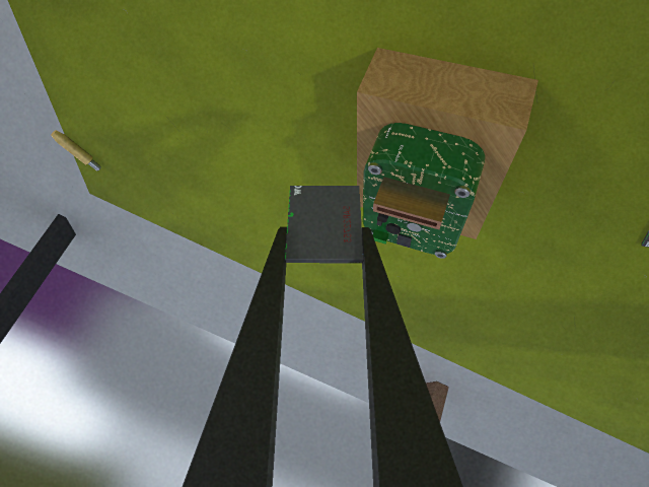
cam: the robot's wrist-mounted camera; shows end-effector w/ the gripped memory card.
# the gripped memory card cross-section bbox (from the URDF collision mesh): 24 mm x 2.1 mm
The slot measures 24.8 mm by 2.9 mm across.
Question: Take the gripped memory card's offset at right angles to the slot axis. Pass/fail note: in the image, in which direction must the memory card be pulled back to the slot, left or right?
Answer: Right
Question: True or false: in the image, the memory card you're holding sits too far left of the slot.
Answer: True
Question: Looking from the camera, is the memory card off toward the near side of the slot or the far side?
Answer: Near side
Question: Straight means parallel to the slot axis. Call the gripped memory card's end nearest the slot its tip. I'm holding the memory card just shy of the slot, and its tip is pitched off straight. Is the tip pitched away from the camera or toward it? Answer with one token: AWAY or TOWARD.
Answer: AWAY
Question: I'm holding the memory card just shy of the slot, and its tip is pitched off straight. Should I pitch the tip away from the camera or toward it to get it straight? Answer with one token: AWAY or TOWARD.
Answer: TOWARD
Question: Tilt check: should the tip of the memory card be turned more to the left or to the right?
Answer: right
